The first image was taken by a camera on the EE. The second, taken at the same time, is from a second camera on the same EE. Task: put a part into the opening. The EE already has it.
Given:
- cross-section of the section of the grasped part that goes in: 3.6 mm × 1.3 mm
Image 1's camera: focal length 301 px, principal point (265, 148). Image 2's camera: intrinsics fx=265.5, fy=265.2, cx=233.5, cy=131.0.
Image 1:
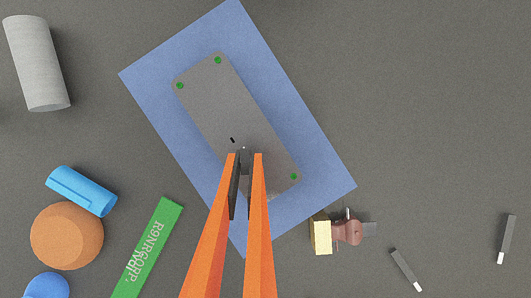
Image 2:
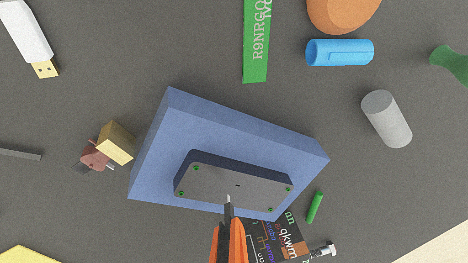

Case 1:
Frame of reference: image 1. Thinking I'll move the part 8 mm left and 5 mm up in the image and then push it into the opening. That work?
No. Swing the part's rear end 5° left and 9° up in the image, pivoting on its tip. Turn it 33° counterclockwise, as seen from its rear end. Then make that move, and slide it straight in.

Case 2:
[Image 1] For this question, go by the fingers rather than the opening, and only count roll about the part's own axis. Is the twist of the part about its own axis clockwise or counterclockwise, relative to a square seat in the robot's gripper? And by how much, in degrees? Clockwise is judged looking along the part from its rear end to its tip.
Unclear from this view: probably between 35° clockwise and 6° counterclockwise. A closer look or another angle would help.

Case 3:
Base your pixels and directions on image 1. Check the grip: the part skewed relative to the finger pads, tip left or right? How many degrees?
left, 5°

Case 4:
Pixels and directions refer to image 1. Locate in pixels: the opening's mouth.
(232, 140)

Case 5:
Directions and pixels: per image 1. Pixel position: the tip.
(243, 149)

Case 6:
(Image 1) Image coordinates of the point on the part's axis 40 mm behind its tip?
(245, 167)

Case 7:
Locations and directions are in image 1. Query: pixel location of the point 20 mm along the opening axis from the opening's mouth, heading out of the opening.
(228, 141)

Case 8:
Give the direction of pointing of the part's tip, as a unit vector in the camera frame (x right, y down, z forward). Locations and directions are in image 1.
[-0.09, -0.22, 0.97]

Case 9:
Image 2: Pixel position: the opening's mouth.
(237, 185)

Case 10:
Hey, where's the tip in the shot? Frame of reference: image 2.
(228, 195)

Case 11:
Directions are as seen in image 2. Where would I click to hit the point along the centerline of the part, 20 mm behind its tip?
(229, 215)

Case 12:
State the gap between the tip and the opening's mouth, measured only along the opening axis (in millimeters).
9 mm

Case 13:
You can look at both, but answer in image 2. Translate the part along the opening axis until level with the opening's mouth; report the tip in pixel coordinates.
(226, 186)

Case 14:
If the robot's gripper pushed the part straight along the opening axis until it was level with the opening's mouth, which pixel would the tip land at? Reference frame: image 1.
(244, 148)

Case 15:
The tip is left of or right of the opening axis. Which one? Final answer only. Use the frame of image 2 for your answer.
left

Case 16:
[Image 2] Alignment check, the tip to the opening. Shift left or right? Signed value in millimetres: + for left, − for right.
-9
